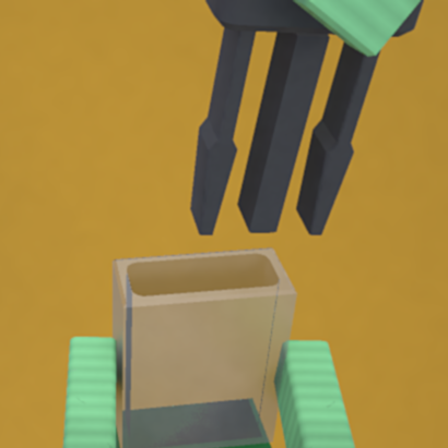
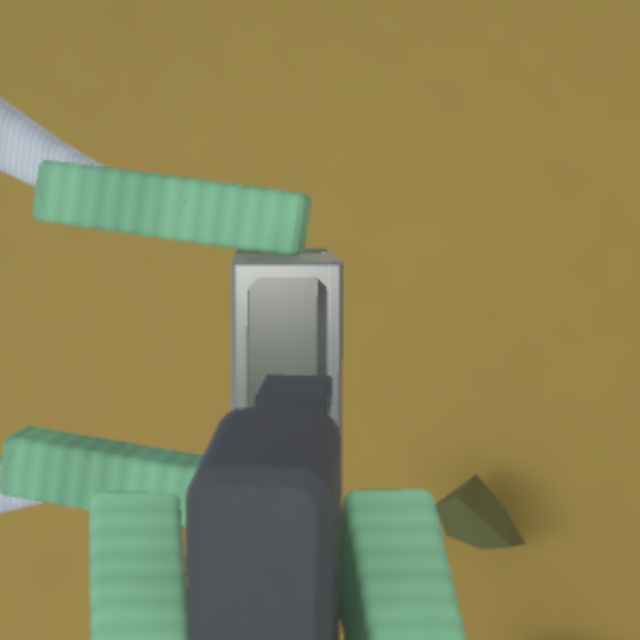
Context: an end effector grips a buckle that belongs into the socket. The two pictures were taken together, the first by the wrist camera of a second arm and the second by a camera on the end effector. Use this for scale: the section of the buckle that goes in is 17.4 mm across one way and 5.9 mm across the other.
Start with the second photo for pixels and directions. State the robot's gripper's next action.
Tilt the buckle's rear end 5° right and 5° up in the image, pivoting on its tip. Move the buckle 1.0 mm left and 6.5 mm up in the image. Then slide it straight in.
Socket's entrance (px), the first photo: (202, 274)
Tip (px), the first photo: (255, 221)
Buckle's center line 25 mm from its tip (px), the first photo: (303, 29)
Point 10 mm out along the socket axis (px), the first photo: (207, 206)
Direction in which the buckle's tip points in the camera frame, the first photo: [-0.10, 0.78, 0.62]
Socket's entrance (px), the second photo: (286, 379)
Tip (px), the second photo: (298, 462)
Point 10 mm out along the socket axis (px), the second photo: (288, 392)
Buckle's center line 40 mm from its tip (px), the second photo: (263, 617)
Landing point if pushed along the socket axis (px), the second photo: (296, 450)
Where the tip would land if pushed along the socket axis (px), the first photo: (250, 266)
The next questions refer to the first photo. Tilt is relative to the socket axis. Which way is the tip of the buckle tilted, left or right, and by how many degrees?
Left, 6 degrees
